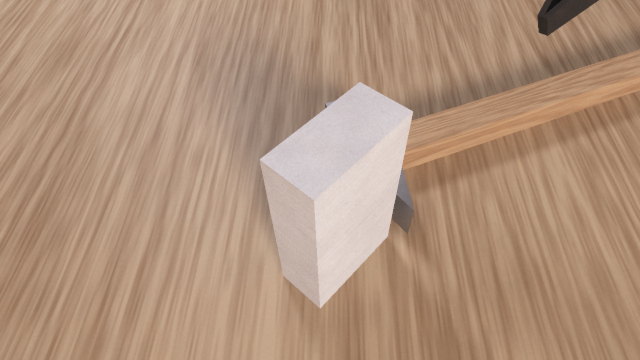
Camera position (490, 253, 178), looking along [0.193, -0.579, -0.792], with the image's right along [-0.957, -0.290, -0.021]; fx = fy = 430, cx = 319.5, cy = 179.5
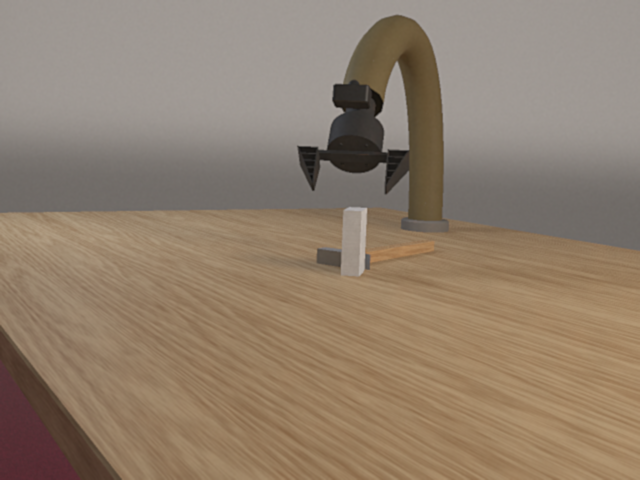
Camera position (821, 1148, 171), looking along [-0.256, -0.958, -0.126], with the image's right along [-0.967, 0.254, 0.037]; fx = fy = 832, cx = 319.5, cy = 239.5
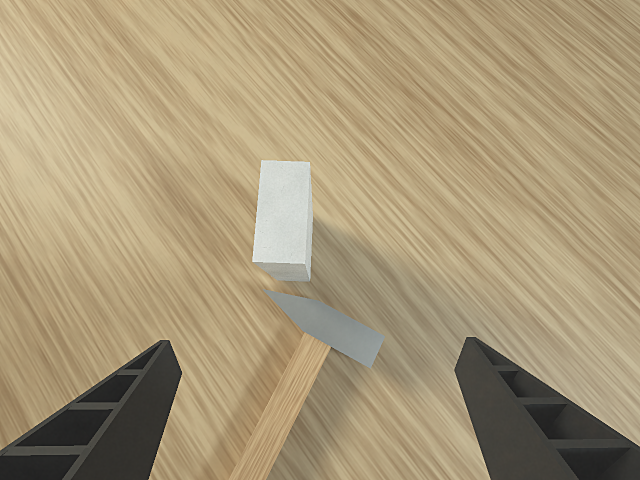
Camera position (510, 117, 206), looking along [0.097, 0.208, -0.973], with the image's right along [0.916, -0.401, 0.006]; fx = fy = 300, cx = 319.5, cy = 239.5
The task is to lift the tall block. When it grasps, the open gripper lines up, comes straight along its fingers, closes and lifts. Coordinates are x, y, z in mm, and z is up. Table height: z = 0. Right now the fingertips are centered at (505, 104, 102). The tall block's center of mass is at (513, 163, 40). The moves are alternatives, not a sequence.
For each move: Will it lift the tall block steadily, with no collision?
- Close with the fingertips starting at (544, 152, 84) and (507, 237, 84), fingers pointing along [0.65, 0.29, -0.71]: No.
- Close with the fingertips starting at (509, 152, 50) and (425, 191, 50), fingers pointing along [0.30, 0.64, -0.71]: No.
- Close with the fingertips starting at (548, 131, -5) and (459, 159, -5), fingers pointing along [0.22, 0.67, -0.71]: No.
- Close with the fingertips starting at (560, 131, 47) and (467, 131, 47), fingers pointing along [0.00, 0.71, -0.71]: No.
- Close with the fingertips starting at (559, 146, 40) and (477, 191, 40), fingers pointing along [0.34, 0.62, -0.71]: Yes.
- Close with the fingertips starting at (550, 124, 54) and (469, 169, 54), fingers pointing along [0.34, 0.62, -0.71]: Yes.
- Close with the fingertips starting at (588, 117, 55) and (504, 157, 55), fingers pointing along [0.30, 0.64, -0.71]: No.
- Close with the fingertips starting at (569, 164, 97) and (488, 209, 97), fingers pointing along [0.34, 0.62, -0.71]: No.
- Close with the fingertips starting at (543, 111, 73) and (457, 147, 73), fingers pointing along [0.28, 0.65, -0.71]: No.
